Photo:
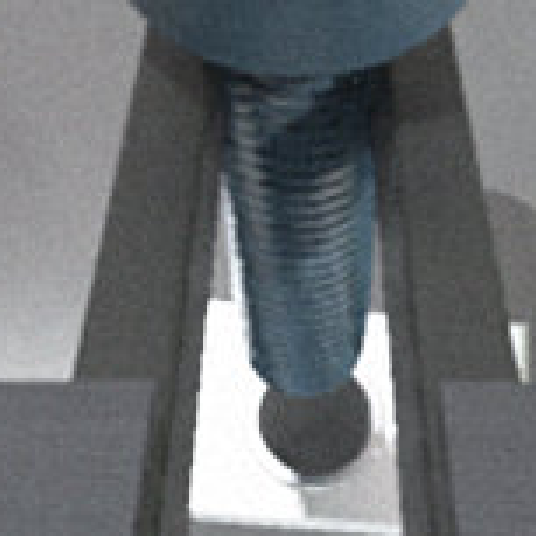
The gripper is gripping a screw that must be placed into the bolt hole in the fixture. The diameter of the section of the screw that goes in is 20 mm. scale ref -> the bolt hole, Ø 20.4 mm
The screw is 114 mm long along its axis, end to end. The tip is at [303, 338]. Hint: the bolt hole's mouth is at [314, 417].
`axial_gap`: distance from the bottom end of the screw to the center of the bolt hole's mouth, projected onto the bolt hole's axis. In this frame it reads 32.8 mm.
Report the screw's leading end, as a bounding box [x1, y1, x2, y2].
[243, 283, 361, 395]

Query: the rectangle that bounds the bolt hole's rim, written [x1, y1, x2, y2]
[255, 360, 373, 476]

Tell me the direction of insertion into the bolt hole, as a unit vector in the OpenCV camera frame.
[-0.01, 0.61, 0.79]

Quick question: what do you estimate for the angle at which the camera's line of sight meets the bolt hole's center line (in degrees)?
20°

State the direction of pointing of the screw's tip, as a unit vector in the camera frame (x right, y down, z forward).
[0.00, 0.61, 0.79]

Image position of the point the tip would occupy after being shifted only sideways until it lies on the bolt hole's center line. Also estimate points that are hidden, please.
[316, 338]

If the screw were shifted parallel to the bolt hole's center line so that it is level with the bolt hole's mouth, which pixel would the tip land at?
[302, 416]
